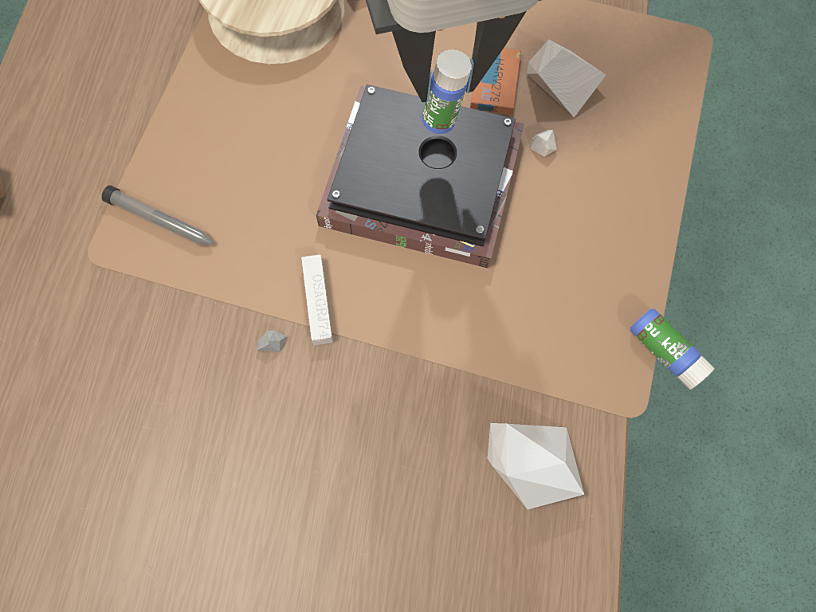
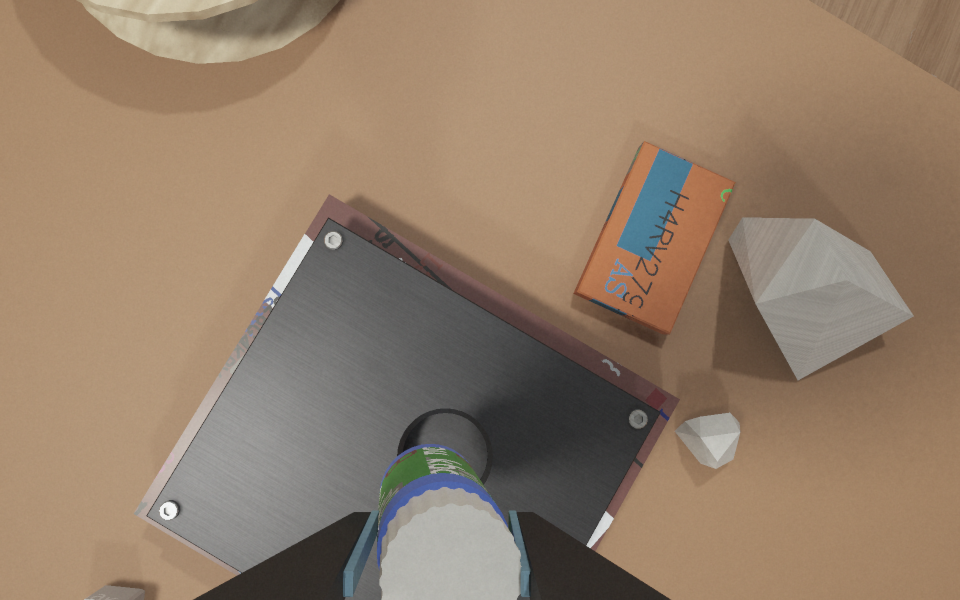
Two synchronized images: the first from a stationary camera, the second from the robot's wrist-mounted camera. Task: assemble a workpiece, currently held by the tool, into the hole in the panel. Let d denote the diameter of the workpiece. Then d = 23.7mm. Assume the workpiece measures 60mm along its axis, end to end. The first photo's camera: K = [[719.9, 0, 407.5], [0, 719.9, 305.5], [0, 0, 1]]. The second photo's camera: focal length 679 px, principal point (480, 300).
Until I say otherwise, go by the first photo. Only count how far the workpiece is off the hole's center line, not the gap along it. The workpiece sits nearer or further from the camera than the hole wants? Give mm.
Nearer, 2 mm.
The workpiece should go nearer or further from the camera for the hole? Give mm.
Further, 2 mm.
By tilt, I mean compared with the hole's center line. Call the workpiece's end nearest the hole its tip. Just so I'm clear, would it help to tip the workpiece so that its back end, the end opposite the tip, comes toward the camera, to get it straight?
Yes
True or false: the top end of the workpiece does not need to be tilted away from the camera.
True
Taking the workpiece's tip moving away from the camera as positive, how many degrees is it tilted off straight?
-2°
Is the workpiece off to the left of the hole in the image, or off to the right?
It's off to the left.
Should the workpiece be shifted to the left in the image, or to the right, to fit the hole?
It should be shifted to the right.
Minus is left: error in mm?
-2 mm
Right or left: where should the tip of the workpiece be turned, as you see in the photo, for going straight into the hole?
right
